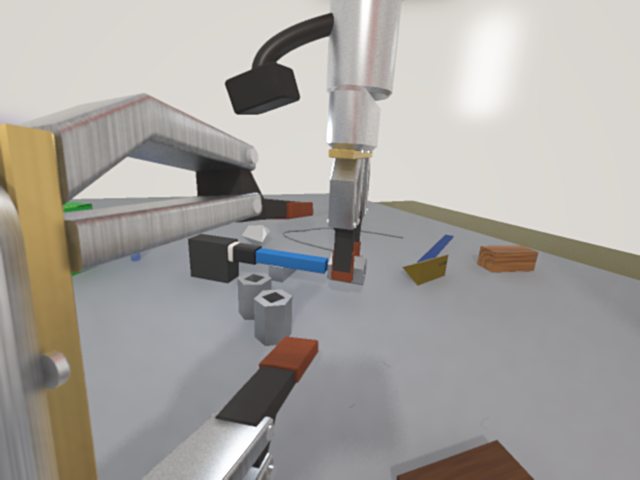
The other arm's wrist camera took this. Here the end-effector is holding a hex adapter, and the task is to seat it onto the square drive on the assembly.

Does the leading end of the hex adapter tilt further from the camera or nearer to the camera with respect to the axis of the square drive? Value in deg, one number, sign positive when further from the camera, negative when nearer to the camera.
0

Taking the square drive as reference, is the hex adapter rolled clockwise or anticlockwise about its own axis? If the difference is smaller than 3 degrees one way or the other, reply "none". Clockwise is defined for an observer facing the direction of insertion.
none

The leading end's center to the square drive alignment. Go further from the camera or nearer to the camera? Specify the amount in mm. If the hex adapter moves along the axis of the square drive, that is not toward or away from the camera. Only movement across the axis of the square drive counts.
Unclear from this view: probably between 11.0 mm nearer and 6.0 mm further. A closer look or another angle would help.

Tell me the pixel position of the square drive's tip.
(326, 265)

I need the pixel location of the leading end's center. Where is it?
(330, 266)

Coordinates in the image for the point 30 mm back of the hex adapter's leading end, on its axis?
(361, 271)

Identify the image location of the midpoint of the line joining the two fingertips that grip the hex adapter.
(345, 273)

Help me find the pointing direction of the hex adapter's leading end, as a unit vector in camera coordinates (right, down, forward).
[-0.96, -0.12, 0.25]

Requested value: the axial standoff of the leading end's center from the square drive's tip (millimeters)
4.0 mm

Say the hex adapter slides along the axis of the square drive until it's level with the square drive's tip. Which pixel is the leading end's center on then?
(326, 265)
